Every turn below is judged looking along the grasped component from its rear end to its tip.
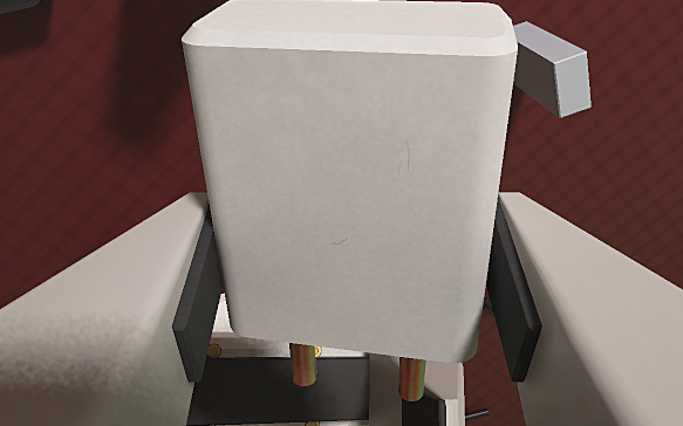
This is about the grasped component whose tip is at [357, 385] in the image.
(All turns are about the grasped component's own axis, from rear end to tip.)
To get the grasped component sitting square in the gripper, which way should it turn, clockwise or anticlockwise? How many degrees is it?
Anticlockwise, 10 degrees

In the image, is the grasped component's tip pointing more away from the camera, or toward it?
Away
